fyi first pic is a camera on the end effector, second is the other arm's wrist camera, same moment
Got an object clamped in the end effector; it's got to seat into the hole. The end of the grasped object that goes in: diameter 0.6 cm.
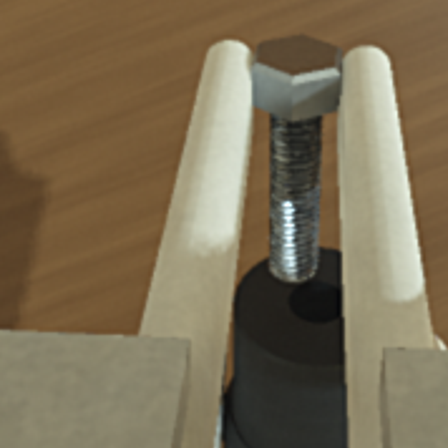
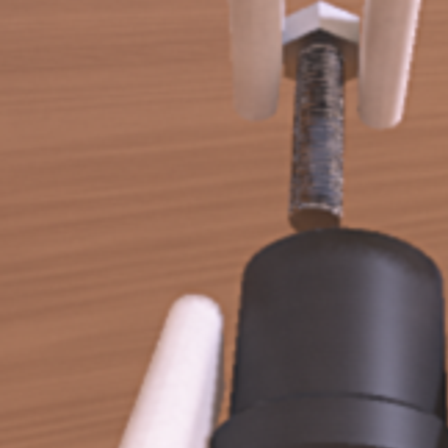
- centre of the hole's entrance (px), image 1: (317, 301)
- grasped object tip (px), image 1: (293, 265)
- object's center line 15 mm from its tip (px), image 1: (295, 162)
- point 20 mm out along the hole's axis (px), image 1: (324, 168)
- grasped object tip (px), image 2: (315, 221)
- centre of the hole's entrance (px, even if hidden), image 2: (342, 284)
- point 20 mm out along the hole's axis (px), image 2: (346, 138)
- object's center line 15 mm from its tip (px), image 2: (318, 116)
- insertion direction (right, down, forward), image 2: [-0.04, 0.83, -0.55]
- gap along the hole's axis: 0.0068 m
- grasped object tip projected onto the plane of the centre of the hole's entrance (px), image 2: (312, 275)
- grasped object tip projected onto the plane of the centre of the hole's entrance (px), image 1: (291, 308)
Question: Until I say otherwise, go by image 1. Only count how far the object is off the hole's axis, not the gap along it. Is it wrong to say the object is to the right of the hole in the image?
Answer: Yes
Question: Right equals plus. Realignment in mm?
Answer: 3.2 mm
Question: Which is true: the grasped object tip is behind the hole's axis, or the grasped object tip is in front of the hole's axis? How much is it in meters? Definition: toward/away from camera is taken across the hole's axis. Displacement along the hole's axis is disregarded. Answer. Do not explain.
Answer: 0.0015 m in front
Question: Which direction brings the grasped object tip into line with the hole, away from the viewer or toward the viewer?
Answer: away
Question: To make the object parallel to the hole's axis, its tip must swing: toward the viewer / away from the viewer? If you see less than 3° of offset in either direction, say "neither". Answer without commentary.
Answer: neither
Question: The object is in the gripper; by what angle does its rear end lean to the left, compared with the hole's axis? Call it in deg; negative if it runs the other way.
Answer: +1
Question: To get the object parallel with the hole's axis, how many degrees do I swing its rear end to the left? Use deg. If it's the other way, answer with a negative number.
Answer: -1
